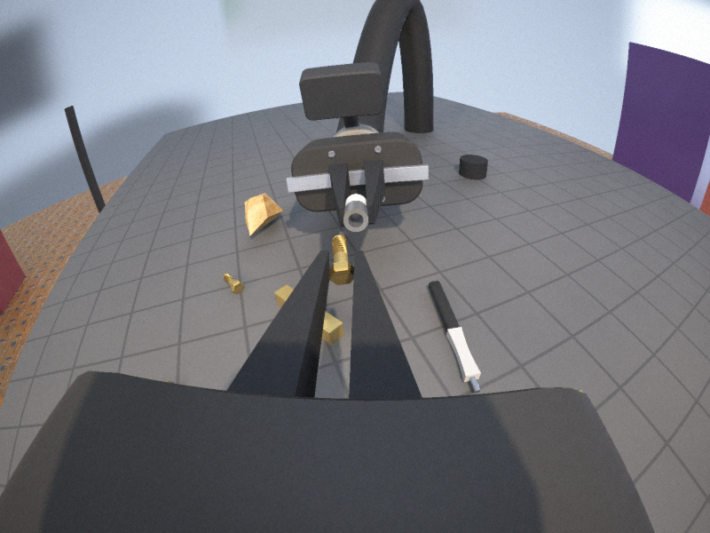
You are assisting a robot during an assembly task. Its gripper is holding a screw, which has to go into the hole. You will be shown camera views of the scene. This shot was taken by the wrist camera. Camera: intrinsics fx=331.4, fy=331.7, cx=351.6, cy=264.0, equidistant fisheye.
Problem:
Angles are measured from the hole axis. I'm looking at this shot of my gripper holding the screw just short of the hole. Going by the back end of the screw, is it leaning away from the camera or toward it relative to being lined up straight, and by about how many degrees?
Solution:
Away from the camera, 18°
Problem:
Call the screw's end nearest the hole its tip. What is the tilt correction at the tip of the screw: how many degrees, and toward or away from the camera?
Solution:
18° away from the camera
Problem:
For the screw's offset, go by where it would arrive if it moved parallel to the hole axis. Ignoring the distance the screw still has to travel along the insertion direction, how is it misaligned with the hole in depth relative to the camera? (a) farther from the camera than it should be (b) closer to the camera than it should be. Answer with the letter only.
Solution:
a
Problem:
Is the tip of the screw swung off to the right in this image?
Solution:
No.
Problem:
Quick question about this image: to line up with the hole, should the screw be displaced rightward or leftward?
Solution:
It should be displaced rightward.
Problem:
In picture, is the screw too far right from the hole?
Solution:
No
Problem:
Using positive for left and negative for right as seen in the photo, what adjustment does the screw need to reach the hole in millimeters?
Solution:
-7 mm
